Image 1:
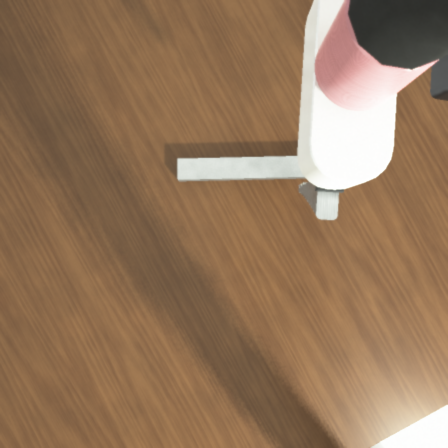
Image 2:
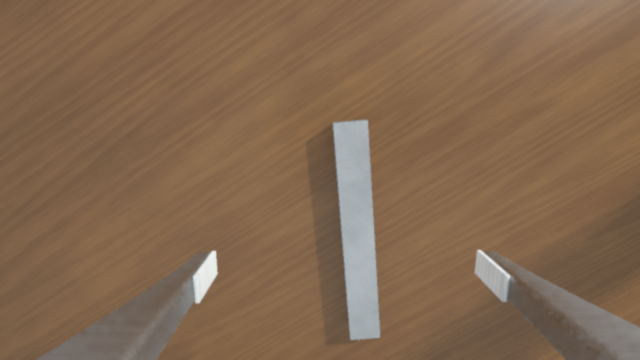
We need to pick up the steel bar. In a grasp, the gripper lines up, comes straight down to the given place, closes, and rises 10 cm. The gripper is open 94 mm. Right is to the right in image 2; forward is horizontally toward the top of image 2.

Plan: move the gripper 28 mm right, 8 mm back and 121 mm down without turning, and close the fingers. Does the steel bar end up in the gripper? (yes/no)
yes

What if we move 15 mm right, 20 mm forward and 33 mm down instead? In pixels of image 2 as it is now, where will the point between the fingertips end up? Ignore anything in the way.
(374, 186)

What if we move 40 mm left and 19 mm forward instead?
(233, 210)
